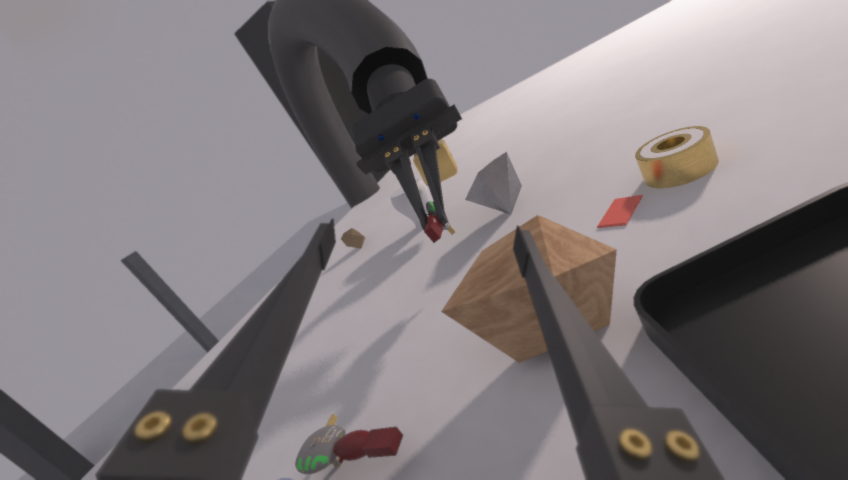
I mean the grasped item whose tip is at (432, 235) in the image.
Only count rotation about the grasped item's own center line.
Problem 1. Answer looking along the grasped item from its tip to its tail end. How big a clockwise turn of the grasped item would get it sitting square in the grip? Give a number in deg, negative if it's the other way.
11

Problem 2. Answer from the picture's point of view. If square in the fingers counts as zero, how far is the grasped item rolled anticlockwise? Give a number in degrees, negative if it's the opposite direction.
11

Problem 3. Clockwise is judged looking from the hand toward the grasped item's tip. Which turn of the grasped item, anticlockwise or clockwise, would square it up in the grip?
Anticlockwise
